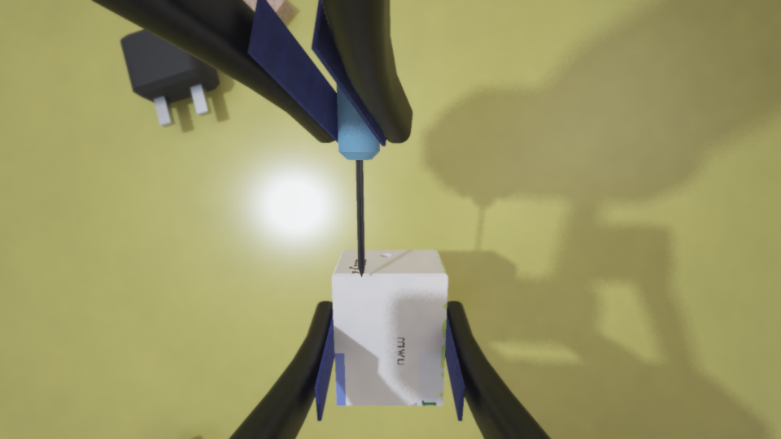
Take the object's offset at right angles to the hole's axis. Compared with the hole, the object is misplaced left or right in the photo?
Left
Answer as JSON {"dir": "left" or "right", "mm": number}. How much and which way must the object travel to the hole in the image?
{"dir": "right", "mm": 7}
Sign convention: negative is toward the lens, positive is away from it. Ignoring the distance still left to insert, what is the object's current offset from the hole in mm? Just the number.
-21
